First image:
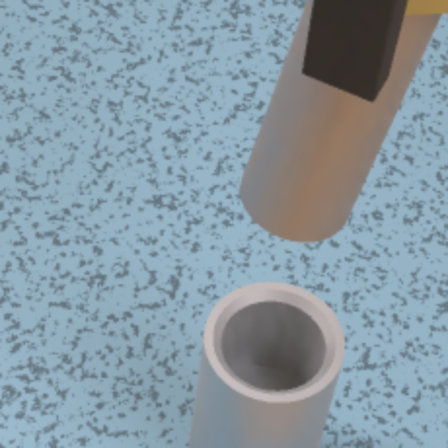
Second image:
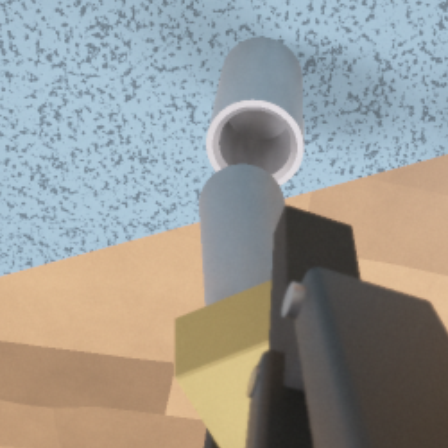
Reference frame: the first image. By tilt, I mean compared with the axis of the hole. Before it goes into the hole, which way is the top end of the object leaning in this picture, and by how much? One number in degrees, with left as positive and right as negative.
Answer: -7°

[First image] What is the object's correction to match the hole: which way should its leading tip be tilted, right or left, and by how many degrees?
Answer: Right, 7 degrees

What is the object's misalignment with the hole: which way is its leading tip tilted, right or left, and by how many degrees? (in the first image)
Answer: Left, 7 degrees

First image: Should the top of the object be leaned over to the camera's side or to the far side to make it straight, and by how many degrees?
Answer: To the camera's side, 5 degrees.

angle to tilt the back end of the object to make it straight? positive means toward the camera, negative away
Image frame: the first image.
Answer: +5°

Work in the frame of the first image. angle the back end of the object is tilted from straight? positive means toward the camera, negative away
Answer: -5°

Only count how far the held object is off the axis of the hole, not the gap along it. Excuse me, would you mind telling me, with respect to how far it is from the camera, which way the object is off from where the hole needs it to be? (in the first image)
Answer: Too far from the camera

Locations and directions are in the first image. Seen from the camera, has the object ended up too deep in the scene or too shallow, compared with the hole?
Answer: Too deep

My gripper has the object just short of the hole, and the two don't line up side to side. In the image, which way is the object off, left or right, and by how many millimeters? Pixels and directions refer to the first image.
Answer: Left, 2.0 mm

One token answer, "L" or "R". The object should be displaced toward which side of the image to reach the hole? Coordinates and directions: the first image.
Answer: R
